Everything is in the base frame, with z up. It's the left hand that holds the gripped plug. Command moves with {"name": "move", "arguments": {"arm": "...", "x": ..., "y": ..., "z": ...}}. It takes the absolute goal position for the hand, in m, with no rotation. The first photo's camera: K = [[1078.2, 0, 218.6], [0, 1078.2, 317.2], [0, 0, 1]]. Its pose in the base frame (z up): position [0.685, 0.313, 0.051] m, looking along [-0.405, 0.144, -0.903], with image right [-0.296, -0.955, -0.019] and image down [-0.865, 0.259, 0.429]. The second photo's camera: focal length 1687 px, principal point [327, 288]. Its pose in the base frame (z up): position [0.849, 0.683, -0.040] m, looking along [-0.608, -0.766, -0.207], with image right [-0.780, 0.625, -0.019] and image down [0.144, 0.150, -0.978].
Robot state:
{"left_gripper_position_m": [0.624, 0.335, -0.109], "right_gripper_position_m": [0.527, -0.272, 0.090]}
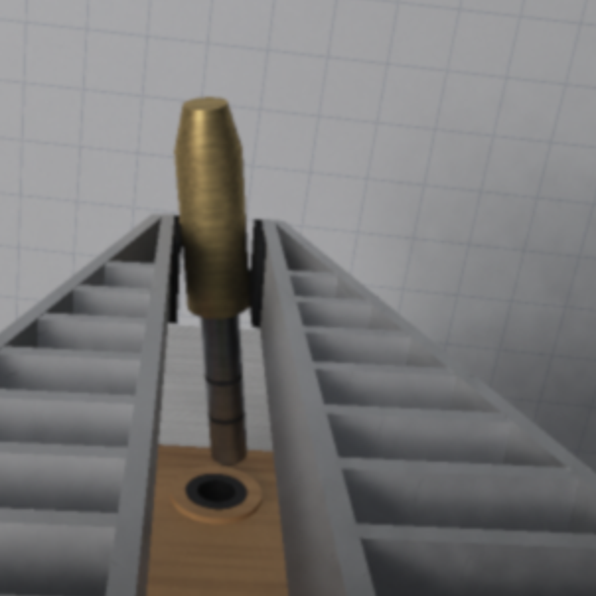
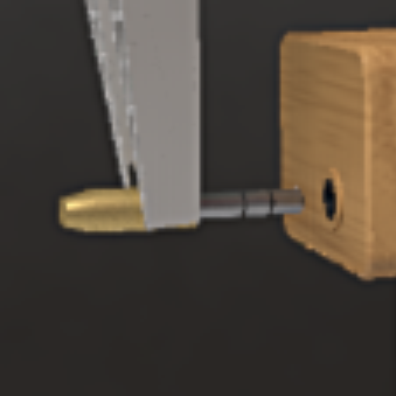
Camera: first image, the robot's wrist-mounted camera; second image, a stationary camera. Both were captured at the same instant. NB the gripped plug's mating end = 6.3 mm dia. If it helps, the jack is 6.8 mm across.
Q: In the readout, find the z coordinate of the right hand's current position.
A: 0.090 m

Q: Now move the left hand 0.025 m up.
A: {"name": "move", "arguments": {"arm": "left", "x": 0.624, "y": 0.335, "z": -0.084}}
